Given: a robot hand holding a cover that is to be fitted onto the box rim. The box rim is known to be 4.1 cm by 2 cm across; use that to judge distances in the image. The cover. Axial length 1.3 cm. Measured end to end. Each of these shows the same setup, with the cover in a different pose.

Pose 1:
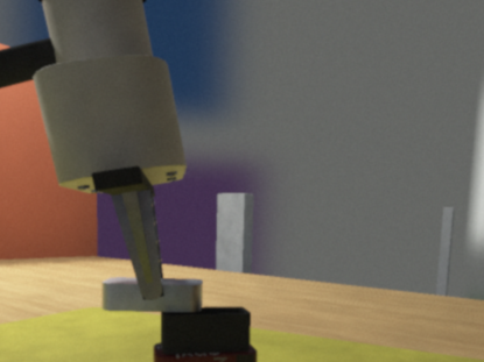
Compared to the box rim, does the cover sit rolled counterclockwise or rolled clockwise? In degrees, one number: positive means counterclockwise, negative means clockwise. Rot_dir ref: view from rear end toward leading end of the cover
-10.8

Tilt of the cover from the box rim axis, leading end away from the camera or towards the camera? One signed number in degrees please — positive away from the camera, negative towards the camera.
0.0

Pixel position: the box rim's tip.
(205, 310)

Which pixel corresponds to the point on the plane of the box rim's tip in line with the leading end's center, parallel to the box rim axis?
(154, 307)

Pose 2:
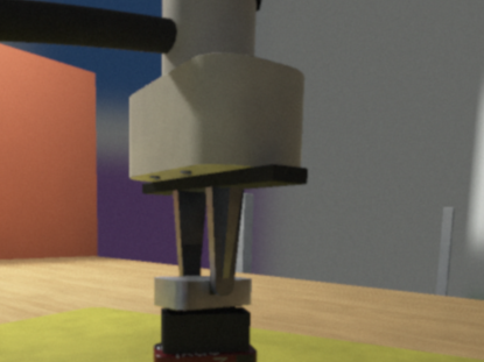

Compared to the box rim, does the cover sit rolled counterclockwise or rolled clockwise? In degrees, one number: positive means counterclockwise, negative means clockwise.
29.8

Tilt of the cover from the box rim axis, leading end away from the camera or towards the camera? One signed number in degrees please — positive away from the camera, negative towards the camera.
-2.2

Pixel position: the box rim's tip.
(205, 310)

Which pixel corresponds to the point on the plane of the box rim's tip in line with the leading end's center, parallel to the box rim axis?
(204, 309)
